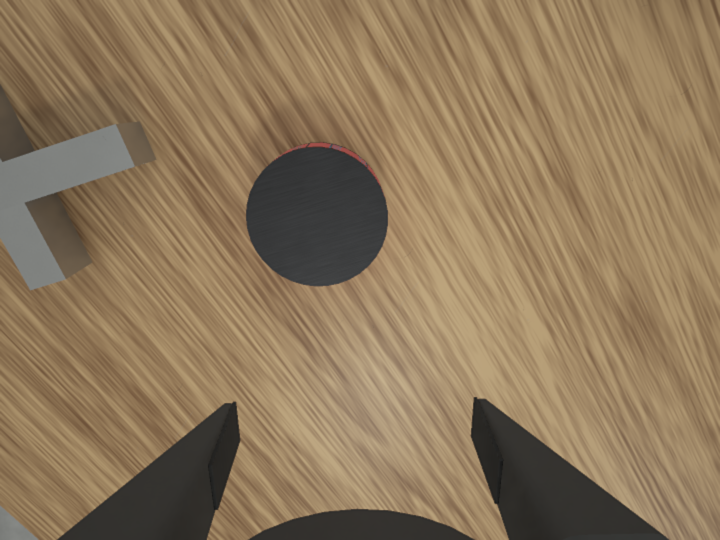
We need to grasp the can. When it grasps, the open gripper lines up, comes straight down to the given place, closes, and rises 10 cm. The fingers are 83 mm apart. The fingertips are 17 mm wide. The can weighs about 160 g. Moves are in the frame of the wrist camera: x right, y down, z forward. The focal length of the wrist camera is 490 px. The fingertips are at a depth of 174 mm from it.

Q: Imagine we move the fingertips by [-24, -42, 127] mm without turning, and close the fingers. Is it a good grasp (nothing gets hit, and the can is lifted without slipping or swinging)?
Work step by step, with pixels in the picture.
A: Open fingertips: [250, 289] and [385, 287]
Their height above the table: 40 mm
Way in: clear.
Between the pads: nothing. They close 5 mm short of it.
Answer: No.
